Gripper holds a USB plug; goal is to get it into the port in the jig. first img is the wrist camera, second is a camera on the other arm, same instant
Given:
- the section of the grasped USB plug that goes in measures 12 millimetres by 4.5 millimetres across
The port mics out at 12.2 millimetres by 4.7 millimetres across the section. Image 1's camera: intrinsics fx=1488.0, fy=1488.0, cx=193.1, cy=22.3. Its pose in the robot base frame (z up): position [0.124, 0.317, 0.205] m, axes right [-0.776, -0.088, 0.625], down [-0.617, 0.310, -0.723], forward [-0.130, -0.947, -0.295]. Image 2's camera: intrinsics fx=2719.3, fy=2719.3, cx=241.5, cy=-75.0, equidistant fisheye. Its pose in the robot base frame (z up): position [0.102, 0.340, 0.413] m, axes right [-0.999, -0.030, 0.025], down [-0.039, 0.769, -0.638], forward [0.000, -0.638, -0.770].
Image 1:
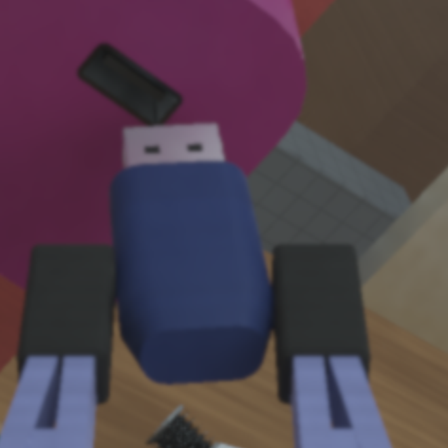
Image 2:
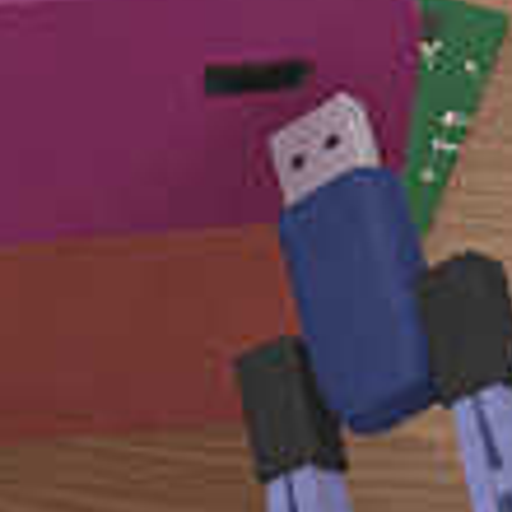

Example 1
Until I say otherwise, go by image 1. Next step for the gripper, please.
Tilt the USB plug's rear end 4° to the left and 4° toward the viewer, pivoting on its leading end. Twist it 39° clockwise, as seen from its rear end. Shift the USB plug 5.2 mm to the left and 4.0 mm toward the viewer. Then push it straight in.
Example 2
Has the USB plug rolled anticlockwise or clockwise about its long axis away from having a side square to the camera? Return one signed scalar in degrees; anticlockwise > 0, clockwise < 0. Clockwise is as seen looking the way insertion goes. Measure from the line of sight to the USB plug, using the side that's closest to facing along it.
-7
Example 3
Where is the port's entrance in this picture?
(130, 86)
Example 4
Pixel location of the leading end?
(169, 140)
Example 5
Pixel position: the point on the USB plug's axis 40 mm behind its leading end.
(201, 343)
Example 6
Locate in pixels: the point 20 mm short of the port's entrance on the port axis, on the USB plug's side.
(127, 160)
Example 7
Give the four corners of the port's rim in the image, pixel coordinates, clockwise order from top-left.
(103, 47), (177, 99), (155, 124), (81, 73)
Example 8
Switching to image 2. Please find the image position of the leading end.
(315, 121)
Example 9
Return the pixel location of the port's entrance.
(256, 78)
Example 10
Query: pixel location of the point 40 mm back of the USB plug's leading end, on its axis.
(392, 395)
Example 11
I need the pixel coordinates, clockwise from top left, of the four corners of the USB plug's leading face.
(267, 137), (343, 91), (363, 104), (287, 150)
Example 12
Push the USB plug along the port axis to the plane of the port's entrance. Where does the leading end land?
(307, 73)
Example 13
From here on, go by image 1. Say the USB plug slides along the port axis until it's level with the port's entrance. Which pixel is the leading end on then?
(169, 113)
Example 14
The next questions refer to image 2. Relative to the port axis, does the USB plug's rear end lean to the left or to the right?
Right
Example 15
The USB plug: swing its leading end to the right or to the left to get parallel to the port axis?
Right
